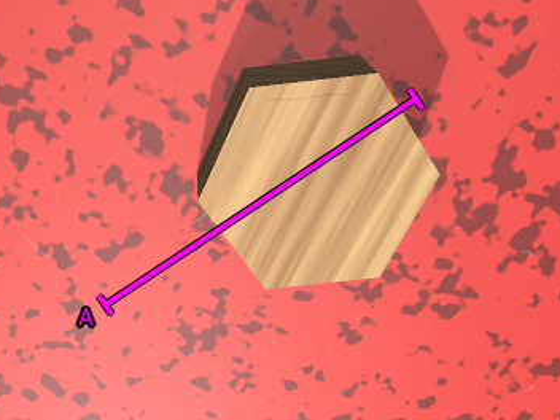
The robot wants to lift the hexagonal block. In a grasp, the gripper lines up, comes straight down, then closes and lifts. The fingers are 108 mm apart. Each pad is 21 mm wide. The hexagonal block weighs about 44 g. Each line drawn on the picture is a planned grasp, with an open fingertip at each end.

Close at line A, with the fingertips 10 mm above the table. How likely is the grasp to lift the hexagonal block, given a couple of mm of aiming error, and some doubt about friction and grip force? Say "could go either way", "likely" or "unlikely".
likely
